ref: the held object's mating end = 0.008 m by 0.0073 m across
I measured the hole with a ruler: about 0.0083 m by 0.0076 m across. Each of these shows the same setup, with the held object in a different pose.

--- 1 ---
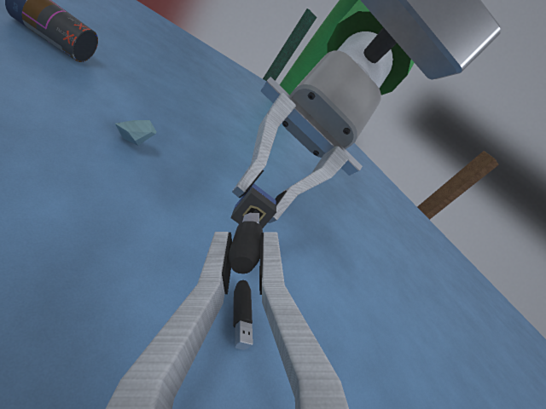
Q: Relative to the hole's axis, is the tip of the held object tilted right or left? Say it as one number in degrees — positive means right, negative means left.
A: 1
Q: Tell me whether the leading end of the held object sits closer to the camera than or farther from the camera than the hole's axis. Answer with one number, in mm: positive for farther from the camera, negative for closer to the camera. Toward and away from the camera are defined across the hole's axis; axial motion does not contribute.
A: -4
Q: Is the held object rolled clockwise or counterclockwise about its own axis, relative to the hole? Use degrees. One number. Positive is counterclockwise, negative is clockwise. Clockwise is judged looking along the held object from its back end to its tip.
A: 38

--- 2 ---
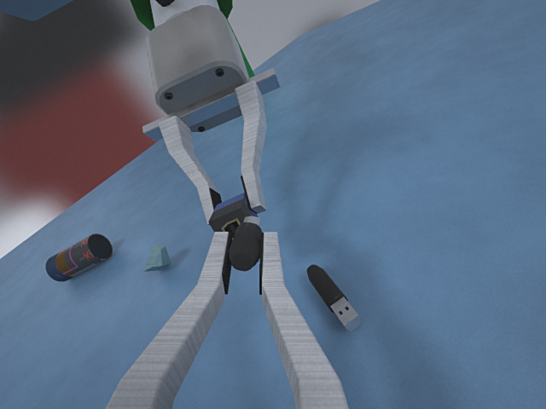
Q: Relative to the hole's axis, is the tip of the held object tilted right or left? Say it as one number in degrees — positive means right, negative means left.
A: 2
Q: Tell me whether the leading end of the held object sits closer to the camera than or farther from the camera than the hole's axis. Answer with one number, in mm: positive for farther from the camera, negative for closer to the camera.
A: -6
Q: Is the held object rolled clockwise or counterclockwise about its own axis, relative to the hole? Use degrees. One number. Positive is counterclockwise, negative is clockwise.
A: -37

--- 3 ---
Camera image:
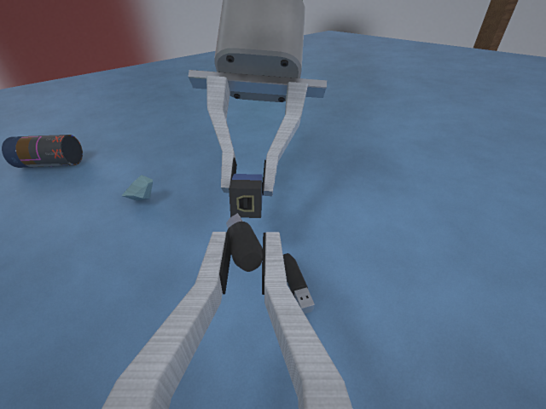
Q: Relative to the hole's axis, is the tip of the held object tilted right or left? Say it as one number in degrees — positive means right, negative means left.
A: -12
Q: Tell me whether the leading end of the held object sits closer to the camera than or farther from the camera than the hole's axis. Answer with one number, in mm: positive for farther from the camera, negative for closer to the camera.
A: -1
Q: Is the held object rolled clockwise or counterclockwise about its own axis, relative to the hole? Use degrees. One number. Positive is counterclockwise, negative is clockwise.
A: 28

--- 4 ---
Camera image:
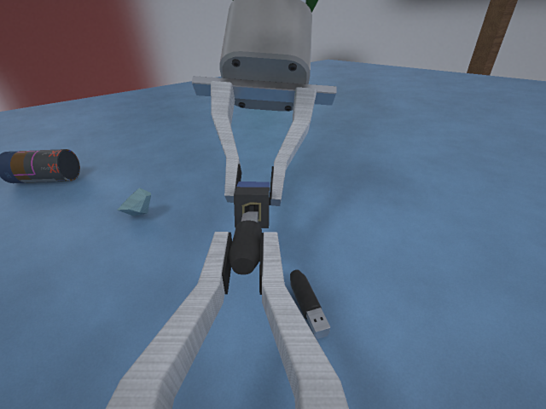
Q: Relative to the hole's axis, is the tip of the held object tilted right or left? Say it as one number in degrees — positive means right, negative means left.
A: 0
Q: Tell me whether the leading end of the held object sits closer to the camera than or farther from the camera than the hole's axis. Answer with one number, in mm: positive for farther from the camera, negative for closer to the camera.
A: 0
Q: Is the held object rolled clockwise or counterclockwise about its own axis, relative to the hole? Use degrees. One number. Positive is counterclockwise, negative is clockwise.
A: 0

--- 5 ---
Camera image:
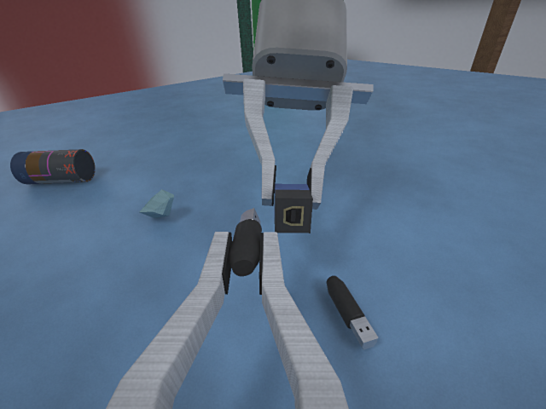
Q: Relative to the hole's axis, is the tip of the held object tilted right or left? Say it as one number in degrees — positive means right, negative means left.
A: 0
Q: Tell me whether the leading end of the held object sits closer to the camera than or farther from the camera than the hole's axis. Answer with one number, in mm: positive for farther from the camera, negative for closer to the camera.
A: -1
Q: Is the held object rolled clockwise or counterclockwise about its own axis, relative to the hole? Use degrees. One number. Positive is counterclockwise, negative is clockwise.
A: 22
